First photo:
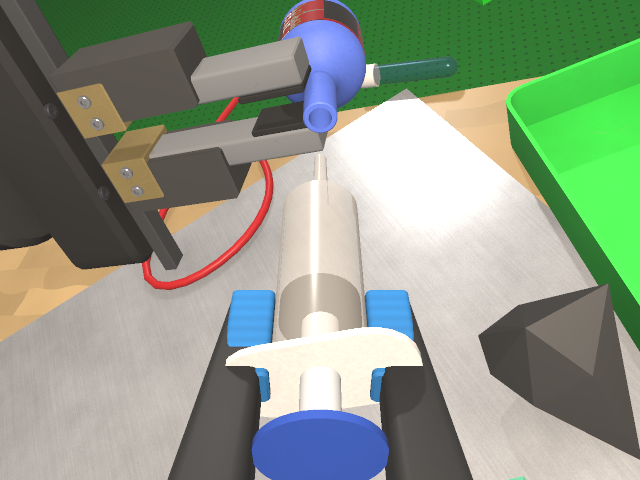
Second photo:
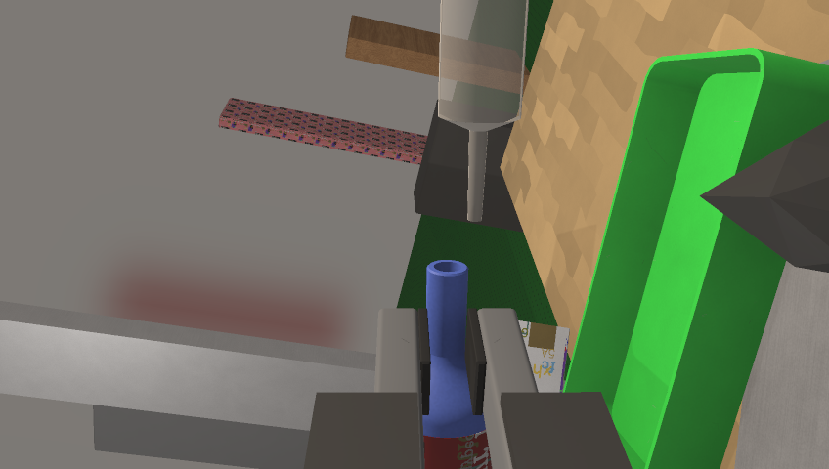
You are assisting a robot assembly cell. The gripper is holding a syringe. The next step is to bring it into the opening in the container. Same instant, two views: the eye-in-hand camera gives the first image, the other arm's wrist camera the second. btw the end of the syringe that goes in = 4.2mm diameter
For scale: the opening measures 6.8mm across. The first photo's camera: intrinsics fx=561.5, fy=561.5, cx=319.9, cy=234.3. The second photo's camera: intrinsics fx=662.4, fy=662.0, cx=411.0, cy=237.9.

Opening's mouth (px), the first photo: [320, 118]
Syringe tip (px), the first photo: [320, 159]
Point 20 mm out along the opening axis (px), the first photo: [320, 154]
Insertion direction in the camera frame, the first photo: [0.00, -0.64, 0.77]
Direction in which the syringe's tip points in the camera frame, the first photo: [0.00, -0.64, 0.77]
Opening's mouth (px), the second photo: [447, 266]
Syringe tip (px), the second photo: [474, 219]
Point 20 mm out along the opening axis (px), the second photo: [450, 187]
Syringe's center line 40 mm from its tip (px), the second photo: [482, 42]
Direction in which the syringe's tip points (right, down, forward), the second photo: [-0.01, 0.95, 0.33]
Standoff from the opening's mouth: 1.26 cm
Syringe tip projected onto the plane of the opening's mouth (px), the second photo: [472, 269]
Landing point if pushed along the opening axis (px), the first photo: [320, 136]

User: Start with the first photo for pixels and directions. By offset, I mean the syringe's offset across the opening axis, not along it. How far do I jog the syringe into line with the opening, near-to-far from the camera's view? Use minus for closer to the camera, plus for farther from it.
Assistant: -6.1 mm

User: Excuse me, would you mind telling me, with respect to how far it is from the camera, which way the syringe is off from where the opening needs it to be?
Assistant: Too far from the camera
